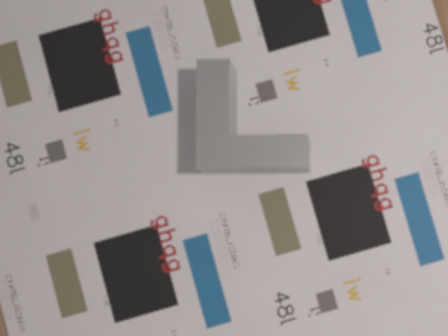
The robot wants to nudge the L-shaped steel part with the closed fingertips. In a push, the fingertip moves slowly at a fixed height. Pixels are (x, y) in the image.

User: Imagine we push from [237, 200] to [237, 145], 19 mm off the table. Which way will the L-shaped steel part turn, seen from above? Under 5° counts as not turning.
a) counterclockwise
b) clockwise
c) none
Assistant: c
